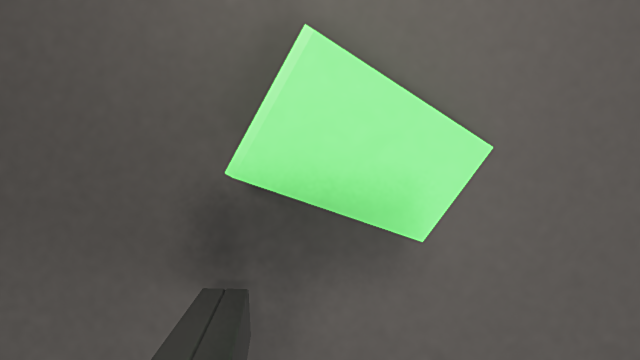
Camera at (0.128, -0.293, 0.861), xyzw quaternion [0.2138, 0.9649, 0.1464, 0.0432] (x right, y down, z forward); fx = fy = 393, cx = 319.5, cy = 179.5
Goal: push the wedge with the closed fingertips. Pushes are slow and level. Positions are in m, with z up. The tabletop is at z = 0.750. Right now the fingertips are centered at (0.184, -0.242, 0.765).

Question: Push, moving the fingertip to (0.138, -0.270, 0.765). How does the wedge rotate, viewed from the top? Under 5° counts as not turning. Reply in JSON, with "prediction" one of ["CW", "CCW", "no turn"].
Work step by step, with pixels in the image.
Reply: The push goes from (228, 309) to (333, 158).
In the image, it goes mostly up.
The center of mass is at (348, 136).
The push's line passes through the center of mass.
Pushing up, through the center of mass, slides it with almost no turn.
Answer: {"prediction": "no turn"}

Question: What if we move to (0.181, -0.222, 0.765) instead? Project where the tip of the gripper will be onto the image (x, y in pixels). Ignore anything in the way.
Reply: (269, 357)

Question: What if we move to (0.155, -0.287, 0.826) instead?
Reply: (109, 235)

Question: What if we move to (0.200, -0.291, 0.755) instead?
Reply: (103, 173)
